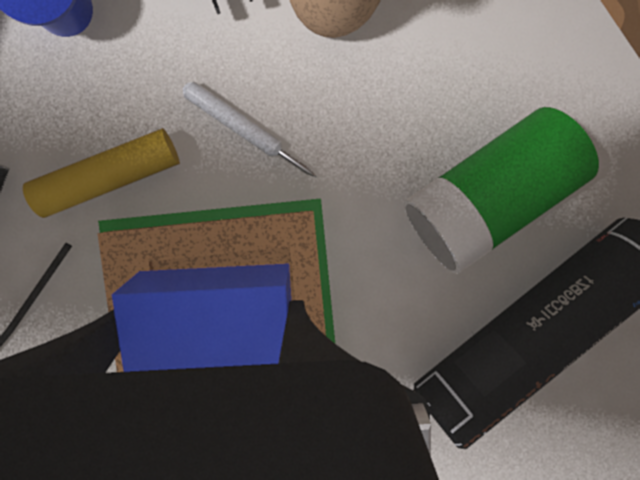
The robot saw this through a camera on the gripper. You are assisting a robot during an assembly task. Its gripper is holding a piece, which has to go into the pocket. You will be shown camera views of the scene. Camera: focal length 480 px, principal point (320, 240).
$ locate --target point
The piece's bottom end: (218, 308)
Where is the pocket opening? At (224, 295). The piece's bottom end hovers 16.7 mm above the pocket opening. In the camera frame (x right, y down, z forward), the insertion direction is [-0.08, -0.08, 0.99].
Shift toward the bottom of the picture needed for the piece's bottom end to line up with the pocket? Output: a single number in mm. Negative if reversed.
-0.7

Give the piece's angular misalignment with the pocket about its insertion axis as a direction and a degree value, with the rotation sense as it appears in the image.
clockwise 3 deg

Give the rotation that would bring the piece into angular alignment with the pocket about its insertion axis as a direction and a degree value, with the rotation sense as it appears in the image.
anticlockwise 3 deg

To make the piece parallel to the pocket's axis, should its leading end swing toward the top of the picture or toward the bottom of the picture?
Down

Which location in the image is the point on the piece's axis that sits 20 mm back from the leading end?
(205, 334)

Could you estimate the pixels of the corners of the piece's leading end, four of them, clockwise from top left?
(139, 270), (289, 263), (294, 343), (150, 351)

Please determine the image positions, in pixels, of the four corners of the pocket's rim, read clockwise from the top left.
(148, 261), (289, 246), (298, 328), (159, 344)

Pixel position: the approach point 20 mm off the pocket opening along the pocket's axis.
(217, 308)

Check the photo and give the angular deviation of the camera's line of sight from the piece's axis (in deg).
24°

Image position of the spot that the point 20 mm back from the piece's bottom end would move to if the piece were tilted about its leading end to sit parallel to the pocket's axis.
(208, 324)

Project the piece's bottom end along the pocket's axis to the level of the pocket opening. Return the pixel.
(224, 297)

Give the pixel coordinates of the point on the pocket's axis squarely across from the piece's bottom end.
(218, 305)

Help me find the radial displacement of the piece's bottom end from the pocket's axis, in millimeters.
0.7 mm
